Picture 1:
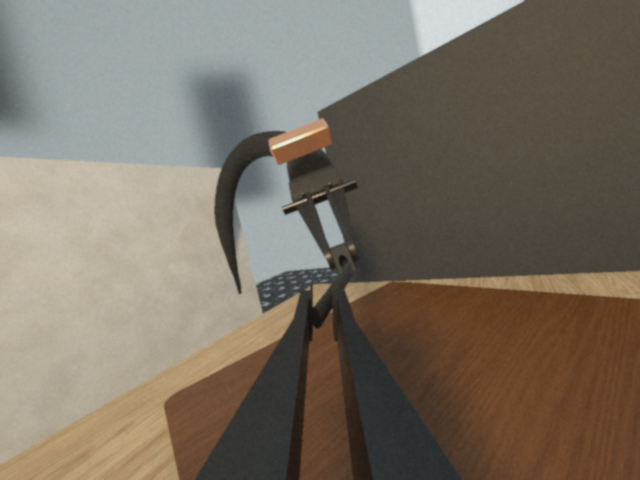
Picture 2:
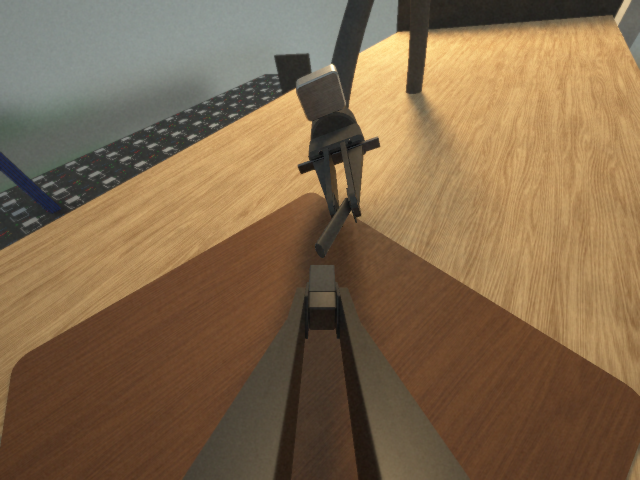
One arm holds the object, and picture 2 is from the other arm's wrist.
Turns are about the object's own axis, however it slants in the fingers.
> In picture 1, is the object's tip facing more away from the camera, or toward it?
away
